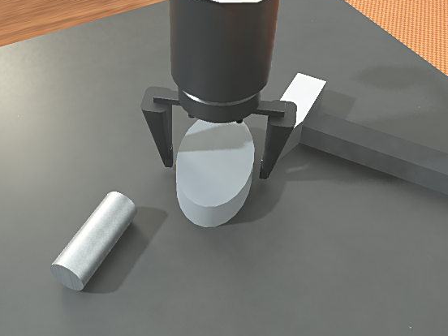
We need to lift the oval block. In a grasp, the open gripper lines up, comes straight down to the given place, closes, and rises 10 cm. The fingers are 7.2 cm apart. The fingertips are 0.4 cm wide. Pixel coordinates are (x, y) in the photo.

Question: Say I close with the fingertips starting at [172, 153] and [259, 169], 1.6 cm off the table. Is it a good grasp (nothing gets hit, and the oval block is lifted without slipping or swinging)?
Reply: Yes.
